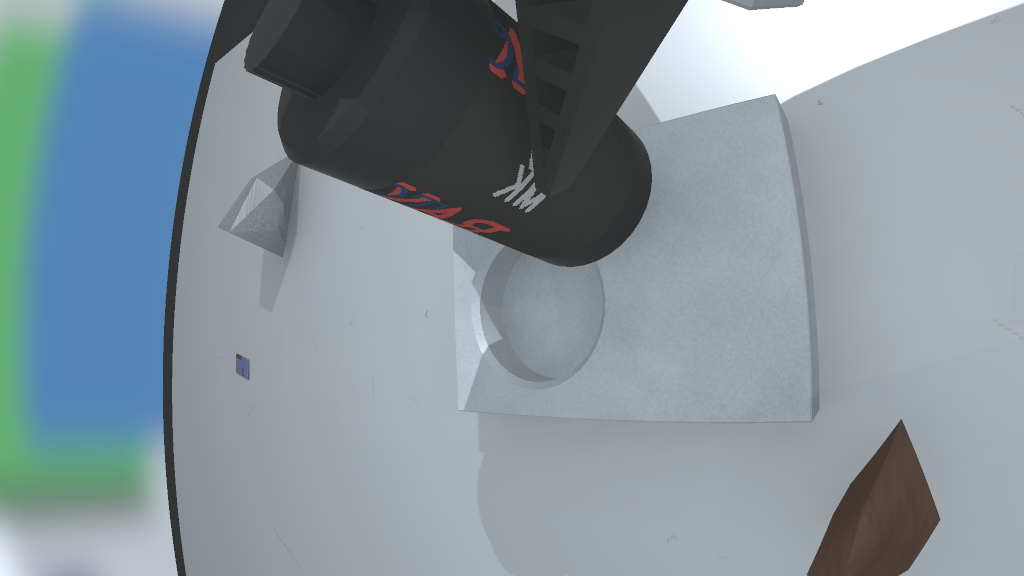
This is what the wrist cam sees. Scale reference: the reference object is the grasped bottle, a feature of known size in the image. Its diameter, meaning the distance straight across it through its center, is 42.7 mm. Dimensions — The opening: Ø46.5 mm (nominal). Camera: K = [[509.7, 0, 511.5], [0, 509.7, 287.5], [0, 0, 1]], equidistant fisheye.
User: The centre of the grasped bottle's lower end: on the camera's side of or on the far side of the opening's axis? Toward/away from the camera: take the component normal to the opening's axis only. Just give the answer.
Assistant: camera's side

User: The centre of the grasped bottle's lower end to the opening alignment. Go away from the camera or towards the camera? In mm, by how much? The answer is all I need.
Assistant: away, 14.9 mm

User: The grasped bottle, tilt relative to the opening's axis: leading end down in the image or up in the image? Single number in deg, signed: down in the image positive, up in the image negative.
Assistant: +8

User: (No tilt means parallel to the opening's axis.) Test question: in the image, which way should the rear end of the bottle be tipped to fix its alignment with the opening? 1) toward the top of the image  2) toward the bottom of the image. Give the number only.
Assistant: 2
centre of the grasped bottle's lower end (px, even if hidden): (582, 191)
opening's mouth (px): (531, 305)
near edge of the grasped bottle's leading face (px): (645, 199)
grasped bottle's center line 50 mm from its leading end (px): (452, 109)
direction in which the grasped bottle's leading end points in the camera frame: [0.61, 0.19, 0.77]
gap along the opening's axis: 7.9 mm
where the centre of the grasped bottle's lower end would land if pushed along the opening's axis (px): (596, 197)
